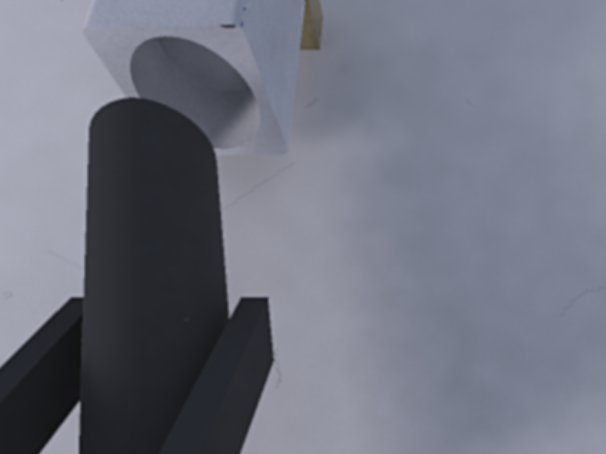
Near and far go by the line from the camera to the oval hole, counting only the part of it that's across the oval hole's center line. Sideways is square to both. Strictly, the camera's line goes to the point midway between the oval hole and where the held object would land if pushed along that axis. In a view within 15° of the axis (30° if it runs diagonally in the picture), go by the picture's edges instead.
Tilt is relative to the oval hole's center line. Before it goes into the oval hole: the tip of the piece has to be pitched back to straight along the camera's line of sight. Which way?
Toward the lens
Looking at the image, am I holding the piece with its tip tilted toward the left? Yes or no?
Yes
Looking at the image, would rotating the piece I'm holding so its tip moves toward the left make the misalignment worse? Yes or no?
Yes
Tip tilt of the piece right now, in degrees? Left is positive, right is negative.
+11.1°
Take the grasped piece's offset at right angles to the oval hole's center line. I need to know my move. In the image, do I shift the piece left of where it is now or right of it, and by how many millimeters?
Right of it, 5 mm
